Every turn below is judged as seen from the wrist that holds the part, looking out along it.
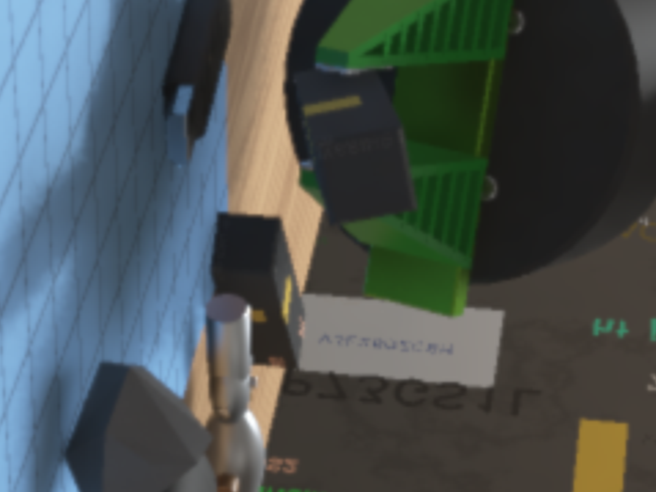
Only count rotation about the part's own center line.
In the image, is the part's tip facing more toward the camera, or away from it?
Toward
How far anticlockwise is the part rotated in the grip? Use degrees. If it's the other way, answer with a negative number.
-19
